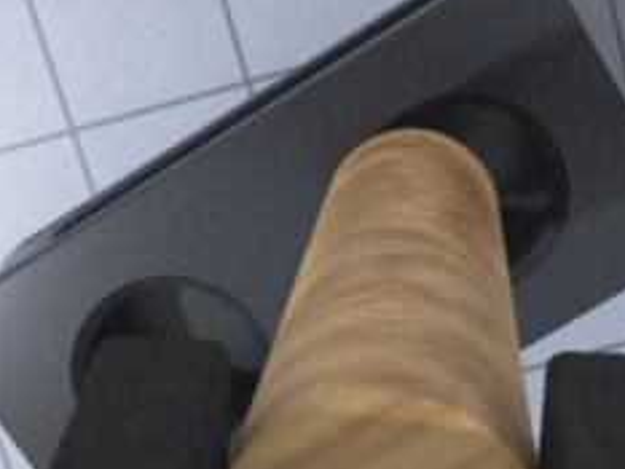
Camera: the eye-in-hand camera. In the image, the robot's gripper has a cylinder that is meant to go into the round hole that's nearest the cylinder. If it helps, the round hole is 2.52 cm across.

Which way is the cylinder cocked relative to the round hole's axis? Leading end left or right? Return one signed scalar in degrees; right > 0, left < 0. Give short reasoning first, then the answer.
Leading end at [411, 214]
50 mm back along its center line: [401, 319]
If it were straight, that would be at [428, 319]
The difference has a component of 26.4 px left
At about 9.73 px/mm, that's 26.4 / 9.73 = 2.7 mm
Its tail end leans asin(2.7 / 50) = 3° that way, so its leading end points right
Answer: 3

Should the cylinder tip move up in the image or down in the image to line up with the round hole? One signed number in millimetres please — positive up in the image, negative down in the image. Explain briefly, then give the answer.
Leading end at [411, 214], round hole at [463, 198]
Gap along the axis ≈ 6.5 mm
Pushed straight in, it lands at [410, 204]
Its miss has a component of 6.1 px down in the image
Scale that way ≈ 7.15 px/mm
Offset = 6.1 / 7.15 = 0.9 mm
Answer: 0.9

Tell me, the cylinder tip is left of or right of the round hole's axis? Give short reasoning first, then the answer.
Leading end at [411, 214], round hole at [463, 198]
Gap along the axis ≈ 6.5 mm
Pushed straight in, it lands at [410, 204]
Its miss has a component of 53.5 px left
Scale that way ≈ 7.26 px/mm
Offset = 53.5 / 7.26 = 7.4 mm
Answer: Left
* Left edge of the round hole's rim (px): [372, 198]
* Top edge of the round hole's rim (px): [465, 106]
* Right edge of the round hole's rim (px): [554, 198]
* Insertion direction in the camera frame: [-0.01, -0.31, 0.95]
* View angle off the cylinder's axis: 12°
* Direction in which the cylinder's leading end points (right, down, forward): [0.04, -0.31, 0.95]
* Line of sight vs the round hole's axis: 12°
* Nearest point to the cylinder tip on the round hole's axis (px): [466, 208]
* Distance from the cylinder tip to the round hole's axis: 7.4 mm
